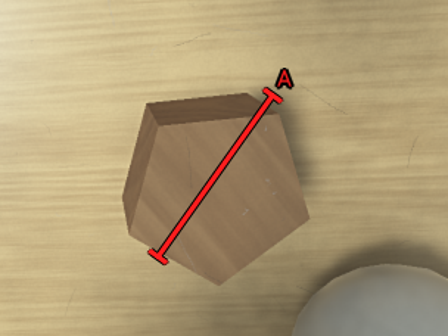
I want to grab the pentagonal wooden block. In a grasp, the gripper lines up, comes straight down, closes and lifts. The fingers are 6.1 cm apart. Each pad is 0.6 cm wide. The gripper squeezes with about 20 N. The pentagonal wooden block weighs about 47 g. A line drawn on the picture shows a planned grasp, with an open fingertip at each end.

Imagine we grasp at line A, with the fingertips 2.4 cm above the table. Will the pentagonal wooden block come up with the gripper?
Yes.
